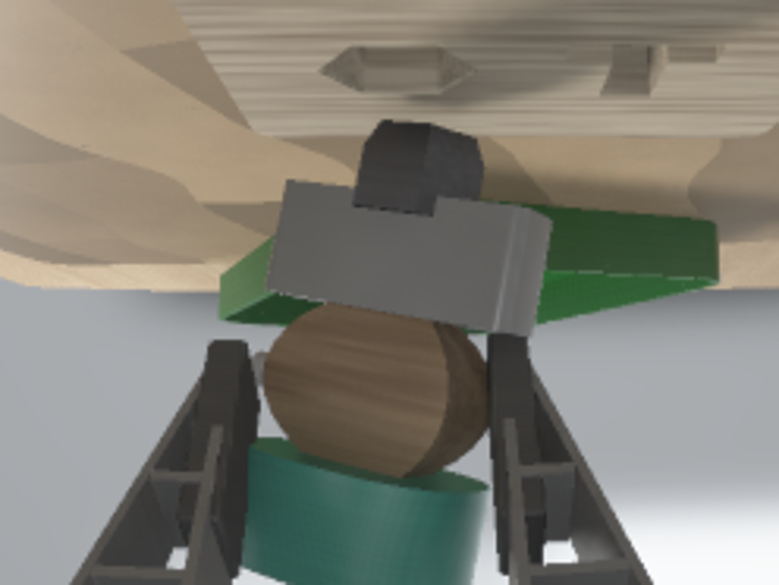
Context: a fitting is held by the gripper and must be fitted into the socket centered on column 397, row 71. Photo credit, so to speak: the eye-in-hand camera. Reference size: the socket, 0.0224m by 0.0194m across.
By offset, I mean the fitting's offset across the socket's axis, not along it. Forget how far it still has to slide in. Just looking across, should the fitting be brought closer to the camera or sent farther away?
closer

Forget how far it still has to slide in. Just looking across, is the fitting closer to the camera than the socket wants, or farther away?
farther away

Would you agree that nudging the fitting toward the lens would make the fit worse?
No

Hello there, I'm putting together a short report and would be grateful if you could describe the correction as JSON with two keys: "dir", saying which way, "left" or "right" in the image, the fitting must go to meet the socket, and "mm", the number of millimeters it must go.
{"dir": "left", "mm": 4.5}

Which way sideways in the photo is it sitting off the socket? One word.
right

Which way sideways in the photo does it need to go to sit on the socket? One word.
left

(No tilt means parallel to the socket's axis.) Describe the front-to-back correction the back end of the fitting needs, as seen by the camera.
Leaning toward the camera

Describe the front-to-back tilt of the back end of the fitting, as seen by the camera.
Leaning away from the camera

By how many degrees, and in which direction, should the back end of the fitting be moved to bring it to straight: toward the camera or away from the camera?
5°, toward the camera

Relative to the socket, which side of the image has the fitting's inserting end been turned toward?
Right

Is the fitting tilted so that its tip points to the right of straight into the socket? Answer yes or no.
yes

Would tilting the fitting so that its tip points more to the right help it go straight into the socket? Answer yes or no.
no
